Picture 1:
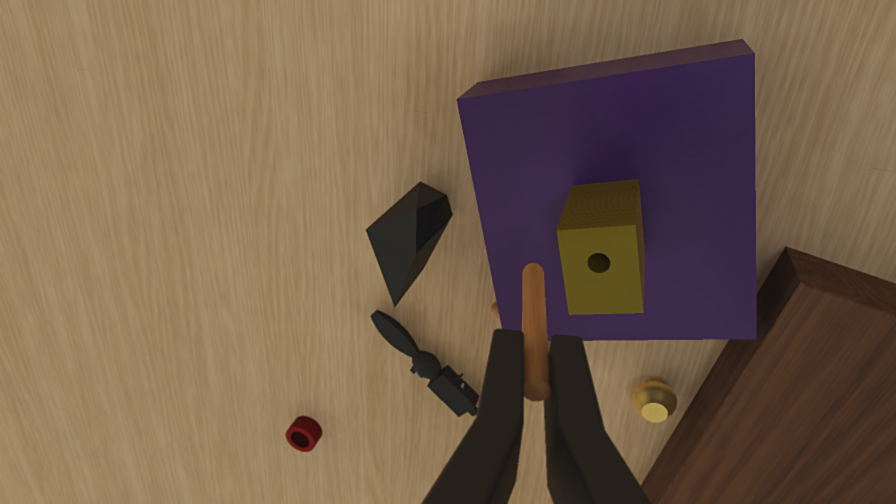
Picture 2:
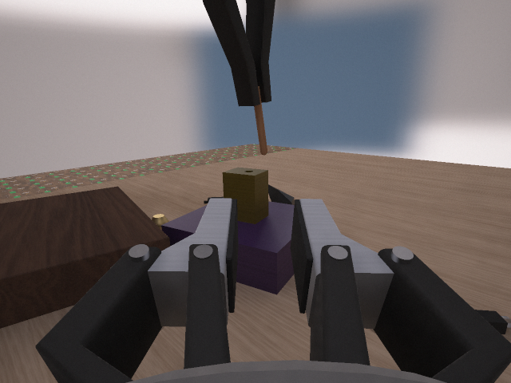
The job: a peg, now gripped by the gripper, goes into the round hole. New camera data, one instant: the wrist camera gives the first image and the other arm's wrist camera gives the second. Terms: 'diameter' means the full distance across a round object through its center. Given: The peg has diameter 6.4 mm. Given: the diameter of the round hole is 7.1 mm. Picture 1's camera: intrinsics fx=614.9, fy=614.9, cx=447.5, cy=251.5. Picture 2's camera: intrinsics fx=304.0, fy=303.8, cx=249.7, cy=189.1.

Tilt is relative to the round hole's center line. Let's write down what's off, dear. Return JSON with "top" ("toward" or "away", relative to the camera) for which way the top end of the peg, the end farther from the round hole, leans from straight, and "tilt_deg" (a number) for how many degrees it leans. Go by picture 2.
{"top": "toward", "tilt_deg": 8}
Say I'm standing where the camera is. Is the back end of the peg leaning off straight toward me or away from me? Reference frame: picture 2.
Toward
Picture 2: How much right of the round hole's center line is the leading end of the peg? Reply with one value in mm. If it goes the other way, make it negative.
13.3
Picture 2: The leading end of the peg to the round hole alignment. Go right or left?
Left
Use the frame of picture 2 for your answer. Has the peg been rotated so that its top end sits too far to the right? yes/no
no
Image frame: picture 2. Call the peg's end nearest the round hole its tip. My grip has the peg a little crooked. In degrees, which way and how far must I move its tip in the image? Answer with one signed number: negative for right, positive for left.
7°
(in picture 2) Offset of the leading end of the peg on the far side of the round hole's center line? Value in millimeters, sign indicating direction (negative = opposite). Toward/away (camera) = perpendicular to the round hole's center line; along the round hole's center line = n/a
13.3
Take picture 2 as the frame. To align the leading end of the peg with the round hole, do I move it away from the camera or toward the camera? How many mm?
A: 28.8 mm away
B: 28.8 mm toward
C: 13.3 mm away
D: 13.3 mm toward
D
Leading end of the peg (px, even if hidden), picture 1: (533, 268)
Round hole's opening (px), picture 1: (598, 263)
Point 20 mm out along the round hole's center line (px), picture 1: (593, 294)
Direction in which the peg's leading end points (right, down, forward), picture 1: [0.11, -0.46, 0.88]
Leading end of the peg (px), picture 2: (264, 154)
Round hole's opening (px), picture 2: (249, 171)
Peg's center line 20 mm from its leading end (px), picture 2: (261, 132)
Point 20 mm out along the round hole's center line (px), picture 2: (248, 147)
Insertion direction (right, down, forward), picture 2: [0.02, 0.97, 0.26]
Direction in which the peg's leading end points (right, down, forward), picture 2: [0.15, 0.91, 0.38]
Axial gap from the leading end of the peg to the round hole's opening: 11.6 mm
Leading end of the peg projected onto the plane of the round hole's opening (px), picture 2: (264, 168)
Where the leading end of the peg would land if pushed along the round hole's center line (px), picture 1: (539, 252)
